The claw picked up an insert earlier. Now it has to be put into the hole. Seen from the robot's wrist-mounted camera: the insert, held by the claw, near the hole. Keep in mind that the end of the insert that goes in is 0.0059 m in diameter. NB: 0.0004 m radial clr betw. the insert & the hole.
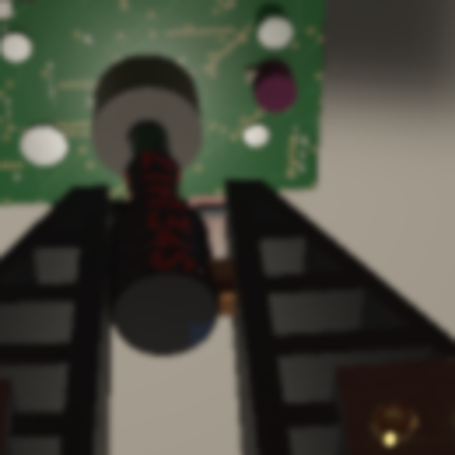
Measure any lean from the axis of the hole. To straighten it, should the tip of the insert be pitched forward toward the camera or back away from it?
The tip should be pitched forward toward the camera.
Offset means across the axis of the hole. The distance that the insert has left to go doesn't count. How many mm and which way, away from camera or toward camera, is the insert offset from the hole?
6.4 mm toward the camera.
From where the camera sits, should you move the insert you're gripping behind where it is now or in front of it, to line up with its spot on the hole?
Behind
